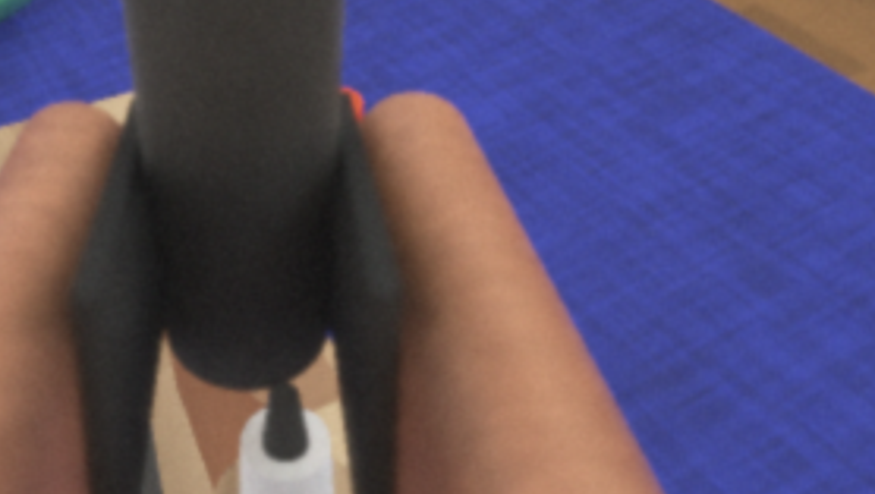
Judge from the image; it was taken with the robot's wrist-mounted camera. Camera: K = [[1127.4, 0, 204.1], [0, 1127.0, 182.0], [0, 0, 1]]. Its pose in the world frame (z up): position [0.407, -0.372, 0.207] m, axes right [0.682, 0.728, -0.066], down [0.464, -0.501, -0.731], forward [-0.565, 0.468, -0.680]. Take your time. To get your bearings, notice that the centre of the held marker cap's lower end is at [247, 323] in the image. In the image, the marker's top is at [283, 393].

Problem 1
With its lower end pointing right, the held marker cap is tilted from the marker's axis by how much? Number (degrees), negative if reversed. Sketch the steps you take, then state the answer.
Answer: Lower end at [247, 323]
30 mm back along its center line: [237, 90]
If it were straight, that would be at [231, 75]
The difference has a component of 5.2 px right
At about 12.88 px/mm, that's 5.2 / 12.88 = 0.4 mm
Its back end leans asin(0.4 / 30) = 1° that way, so its lower end points left
So: -1
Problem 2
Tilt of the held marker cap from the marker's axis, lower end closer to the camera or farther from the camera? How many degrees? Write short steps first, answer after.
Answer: If it were straight, the held marker cap would be seen about 40° from end-on
It's seen about 37° from end-on
Its back end leans 40 - 37 = 3° closer to the camera, so its lower end points farther from the camera
So: Farther, 3°
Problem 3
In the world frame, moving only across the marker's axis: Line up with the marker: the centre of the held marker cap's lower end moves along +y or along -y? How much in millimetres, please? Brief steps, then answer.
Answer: Move right ≈ 3.3 mm, along [0.69, 0.73, 0.00]
Move farther from the camera ≈ 0.2 mm, along [-0.73, 0.69, 0.00]
y: 3.3 × 0.73 + 0.2 × 0.69 = 2.5 mm
So: +y, 2.5 mm
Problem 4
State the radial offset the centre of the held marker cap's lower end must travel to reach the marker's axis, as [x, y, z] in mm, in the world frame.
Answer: [2.2, 2.5, 0.0]
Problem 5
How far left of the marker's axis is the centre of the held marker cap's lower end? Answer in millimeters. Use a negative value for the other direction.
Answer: 3.3
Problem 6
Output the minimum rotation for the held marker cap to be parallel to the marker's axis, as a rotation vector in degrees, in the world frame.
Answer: [-2, -3, 0]
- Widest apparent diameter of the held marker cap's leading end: 164 px
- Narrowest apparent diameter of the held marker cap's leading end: 133 px
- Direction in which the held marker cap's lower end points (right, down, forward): [0.05, 0.69, 0.72]
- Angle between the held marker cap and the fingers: 66°
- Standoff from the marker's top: 11.7 mm
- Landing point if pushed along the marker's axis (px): [251, 396]
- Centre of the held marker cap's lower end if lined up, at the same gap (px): [281, 320]
